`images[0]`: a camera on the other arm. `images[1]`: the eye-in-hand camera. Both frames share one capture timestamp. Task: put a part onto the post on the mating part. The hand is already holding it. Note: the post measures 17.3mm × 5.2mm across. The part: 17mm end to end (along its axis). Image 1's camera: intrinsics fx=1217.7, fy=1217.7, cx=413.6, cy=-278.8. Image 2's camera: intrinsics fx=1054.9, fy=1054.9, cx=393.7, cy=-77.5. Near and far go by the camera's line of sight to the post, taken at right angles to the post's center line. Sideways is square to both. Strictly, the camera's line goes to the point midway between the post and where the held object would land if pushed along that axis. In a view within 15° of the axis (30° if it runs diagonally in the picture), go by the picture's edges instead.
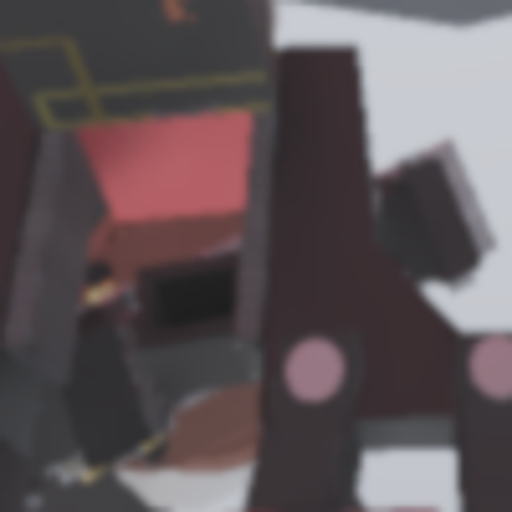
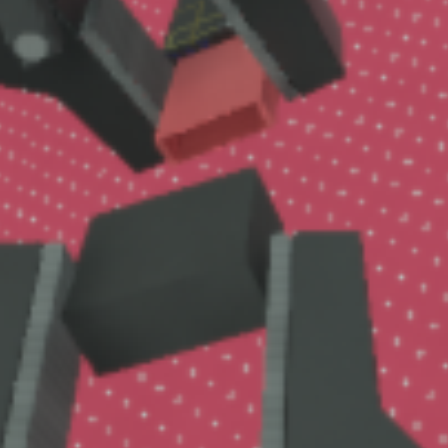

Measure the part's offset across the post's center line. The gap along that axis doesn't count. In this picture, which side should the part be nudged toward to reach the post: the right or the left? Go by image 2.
It should be nudged toward the right.

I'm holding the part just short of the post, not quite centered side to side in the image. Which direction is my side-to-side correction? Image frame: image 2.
Rightward.

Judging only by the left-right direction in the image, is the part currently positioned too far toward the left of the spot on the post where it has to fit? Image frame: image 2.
Yes

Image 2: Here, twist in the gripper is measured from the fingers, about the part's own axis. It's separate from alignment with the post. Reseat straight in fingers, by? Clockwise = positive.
+17°

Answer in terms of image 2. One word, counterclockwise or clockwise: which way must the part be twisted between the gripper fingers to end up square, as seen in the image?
clockwise

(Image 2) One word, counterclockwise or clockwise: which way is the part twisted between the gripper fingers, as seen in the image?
counterclockwise

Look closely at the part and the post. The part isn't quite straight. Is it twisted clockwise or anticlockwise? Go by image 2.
clockwise

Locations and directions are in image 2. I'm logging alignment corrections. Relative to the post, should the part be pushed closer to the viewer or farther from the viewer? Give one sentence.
It should be pushed farther from the viewer.
